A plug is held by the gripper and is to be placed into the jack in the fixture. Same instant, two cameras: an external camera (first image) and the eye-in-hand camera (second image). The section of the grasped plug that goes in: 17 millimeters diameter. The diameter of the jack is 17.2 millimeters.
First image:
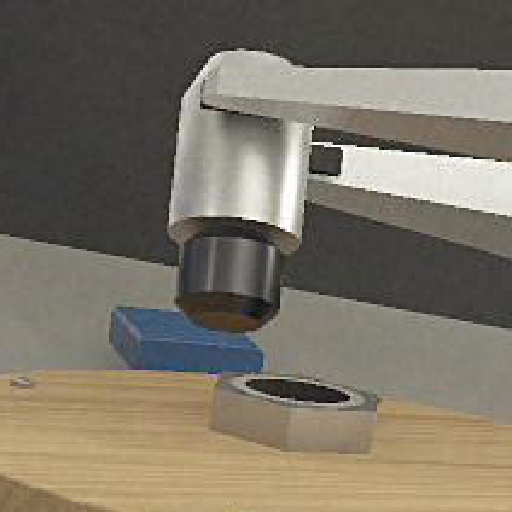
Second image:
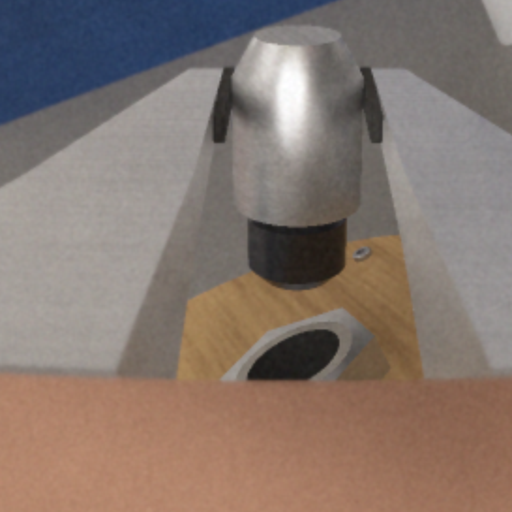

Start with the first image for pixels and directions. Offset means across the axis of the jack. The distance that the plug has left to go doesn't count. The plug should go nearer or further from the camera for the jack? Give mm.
Nearer, 3 mm.

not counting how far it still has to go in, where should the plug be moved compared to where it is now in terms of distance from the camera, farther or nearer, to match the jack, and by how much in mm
nearer, 3 mm
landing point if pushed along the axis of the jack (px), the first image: [217, 375]
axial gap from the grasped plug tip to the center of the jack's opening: 9 mm
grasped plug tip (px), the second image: [297, 274]

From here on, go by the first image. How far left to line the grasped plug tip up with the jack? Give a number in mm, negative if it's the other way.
-13

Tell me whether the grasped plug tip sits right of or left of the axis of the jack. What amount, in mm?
left, 13 mm
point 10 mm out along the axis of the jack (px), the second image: [266, 312]
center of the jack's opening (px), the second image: [292, 360]
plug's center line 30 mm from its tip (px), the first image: [244, 141]
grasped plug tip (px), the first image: [225, 322]

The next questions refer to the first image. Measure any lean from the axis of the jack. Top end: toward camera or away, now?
away

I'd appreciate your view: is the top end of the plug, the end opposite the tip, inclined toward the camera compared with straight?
No
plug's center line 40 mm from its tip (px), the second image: [297, 50]
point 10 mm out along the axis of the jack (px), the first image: [306, 329]
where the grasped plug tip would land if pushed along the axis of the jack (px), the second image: [317, 314]
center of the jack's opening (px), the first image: [297, 390]
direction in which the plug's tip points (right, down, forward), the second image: [0.00, 0.96, 0.29]

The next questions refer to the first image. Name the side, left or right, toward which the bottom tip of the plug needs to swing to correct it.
left

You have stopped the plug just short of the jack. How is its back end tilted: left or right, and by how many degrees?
Left, 2°

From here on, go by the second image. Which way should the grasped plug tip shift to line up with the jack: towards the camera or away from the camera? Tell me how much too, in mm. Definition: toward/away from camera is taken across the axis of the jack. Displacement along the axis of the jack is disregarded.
towards, 11 mm

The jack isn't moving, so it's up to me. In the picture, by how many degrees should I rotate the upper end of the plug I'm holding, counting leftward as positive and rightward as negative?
24°

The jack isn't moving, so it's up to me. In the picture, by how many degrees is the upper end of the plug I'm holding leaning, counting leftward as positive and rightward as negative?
-24°
